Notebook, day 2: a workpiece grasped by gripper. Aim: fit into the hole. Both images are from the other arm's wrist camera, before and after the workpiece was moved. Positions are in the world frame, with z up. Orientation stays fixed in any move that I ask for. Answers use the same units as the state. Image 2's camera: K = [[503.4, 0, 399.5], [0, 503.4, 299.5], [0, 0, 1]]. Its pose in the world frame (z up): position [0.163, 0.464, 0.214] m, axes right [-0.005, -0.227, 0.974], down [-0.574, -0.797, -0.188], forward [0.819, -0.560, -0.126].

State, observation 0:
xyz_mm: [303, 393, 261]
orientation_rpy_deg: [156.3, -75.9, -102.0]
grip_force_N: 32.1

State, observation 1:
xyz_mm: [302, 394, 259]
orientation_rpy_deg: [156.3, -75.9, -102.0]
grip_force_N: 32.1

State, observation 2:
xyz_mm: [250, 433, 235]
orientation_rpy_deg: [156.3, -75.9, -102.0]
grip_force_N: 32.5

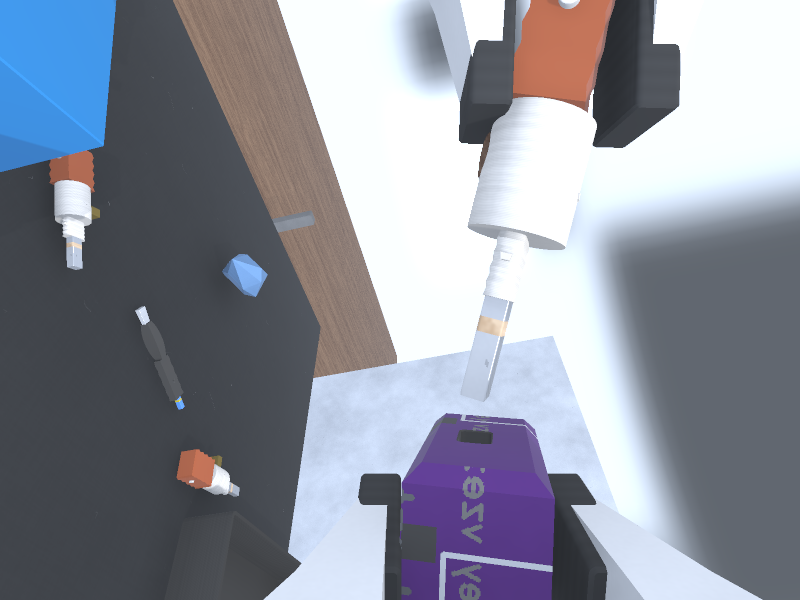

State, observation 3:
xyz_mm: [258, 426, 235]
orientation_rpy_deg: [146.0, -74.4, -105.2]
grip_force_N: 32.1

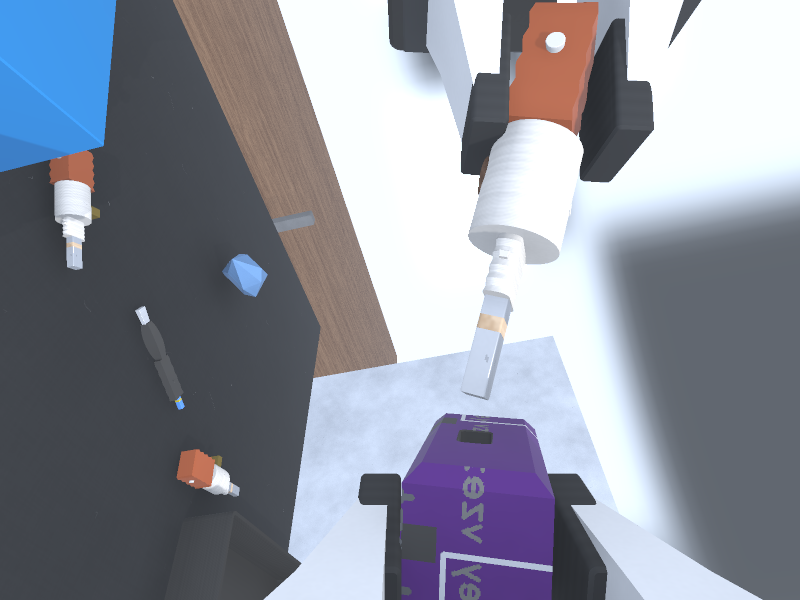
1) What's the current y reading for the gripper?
426 mm
